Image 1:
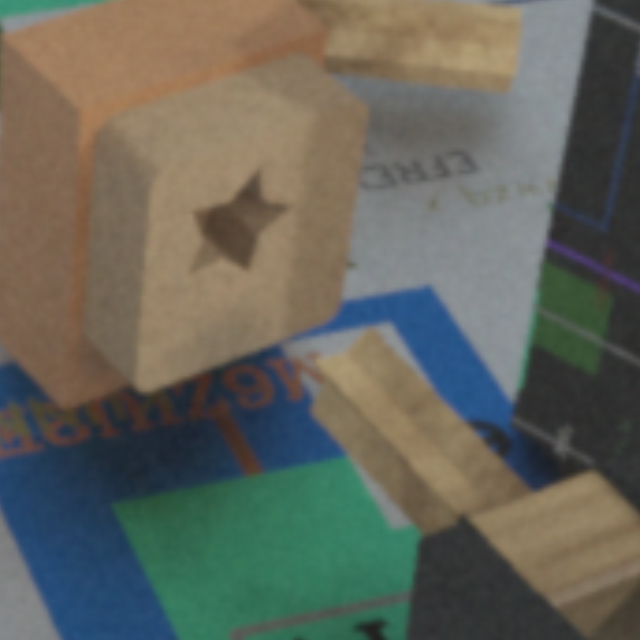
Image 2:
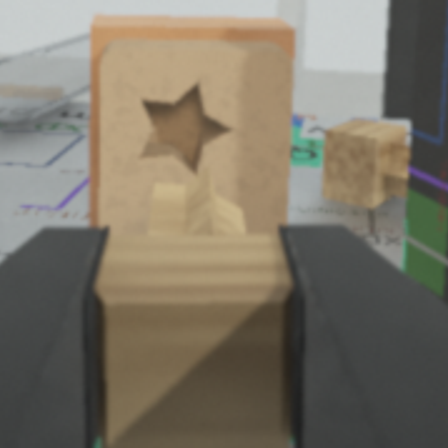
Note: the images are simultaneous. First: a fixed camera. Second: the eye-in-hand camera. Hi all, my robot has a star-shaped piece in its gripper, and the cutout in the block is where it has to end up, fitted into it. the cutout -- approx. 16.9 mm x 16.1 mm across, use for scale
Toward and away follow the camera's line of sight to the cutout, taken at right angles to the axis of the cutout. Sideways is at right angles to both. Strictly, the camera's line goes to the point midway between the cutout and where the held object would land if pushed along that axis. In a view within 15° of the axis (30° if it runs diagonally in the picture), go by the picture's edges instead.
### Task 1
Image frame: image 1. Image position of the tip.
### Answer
(351, 371)

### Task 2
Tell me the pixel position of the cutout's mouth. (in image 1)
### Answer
(236, 228)

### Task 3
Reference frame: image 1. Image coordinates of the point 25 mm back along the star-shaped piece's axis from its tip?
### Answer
(466, 493)

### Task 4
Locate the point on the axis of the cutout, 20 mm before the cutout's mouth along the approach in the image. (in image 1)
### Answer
(329, 314)

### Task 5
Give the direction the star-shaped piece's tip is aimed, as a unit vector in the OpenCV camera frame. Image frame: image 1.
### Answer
[-0.47, -0.58, 0.67]

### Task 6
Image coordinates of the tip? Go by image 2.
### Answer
(194, 209)

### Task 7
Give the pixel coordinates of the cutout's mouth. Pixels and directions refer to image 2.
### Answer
(181, 130)

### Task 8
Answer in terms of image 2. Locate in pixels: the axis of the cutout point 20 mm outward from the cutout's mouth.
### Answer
(188, 161)

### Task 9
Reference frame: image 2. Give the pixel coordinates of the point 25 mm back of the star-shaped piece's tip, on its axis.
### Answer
(194, 275)

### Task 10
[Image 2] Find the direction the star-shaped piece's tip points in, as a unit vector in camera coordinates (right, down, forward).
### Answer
[-0.04, -0.15, 0.99]

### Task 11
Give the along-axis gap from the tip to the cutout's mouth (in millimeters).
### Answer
24.8 mm

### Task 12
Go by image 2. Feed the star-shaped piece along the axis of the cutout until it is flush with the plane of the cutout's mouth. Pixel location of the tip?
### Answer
(184, 164)

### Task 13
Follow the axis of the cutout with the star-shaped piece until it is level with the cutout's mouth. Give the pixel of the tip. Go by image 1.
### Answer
(236, 264)

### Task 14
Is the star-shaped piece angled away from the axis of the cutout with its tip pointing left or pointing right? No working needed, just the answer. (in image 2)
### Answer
Right

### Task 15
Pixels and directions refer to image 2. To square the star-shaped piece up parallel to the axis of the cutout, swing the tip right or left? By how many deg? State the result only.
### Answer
Left, 4°

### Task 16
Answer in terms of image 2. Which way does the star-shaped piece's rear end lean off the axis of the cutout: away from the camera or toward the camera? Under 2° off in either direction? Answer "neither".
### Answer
neither

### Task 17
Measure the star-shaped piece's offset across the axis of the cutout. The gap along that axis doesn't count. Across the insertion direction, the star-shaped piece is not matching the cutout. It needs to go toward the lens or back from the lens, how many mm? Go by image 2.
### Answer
Toward the lens, 6.1 mm.

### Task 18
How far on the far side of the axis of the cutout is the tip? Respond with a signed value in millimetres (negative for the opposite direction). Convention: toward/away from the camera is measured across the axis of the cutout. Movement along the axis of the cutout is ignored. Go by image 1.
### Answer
+5.2

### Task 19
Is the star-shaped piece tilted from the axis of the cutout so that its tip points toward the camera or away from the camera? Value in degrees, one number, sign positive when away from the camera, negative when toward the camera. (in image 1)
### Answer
+3
